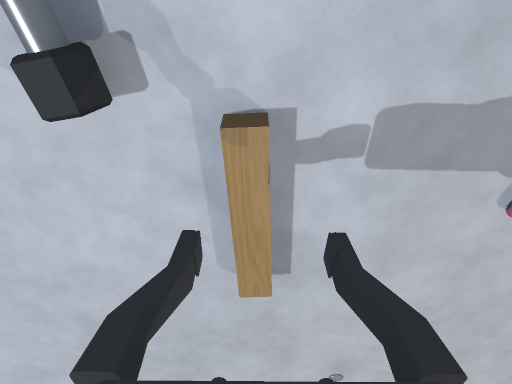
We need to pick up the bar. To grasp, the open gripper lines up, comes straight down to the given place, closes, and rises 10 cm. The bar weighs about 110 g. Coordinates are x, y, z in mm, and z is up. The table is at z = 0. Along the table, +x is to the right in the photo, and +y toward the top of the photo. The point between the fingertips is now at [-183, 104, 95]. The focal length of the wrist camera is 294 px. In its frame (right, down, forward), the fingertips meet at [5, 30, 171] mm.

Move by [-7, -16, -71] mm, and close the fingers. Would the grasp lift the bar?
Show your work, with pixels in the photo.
Open fingertips: [207, 195] and [296, 197]
Their height above the table: 23 mm
Way in: clear.
The fingers overlap it by 5 mm from their tips.
Width at the pads: 34 mm
Once gripped, the pads press on it head-on.
Weight: about 110 g
Center of mass: [251, 219], 31 mm horizontally from the middle of where it's gripped
The pads can hold that.
Answer: Yes.
